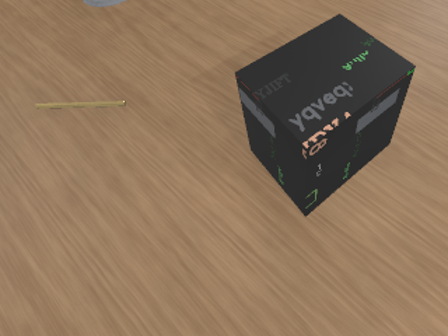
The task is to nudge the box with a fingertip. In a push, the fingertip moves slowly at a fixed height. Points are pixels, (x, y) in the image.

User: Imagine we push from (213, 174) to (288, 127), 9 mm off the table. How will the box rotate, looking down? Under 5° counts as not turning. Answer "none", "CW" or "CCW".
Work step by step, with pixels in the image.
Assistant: In the image, it goes mostly right.
The center of mass is at (323, 113). Projected to the push's height, it's at (321, 141).
The push's line passes above the center of mass.
Pushing right, above the center of mass, turns it clockwise.
Answer: CW
